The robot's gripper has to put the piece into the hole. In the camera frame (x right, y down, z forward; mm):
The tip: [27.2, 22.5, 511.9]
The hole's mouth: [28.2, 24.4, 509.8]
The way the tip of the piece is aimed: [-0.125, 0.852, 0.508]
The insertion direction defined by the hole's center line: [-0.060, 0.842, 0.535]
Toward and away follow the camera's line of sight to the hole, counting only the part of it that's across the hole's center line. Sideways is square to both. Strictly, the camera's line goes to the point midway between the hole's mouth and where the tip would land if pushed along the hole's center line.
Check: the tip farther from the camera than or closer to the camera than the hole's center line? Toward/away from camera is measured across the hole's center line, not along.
Farther
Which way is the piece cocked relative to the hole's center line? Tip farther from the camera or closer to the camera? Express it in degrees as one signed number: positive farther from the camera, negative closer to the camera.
-2
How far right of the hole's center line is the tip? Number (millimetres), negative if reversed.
-1
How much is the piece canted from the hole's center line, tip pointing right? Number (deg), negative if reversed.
-4
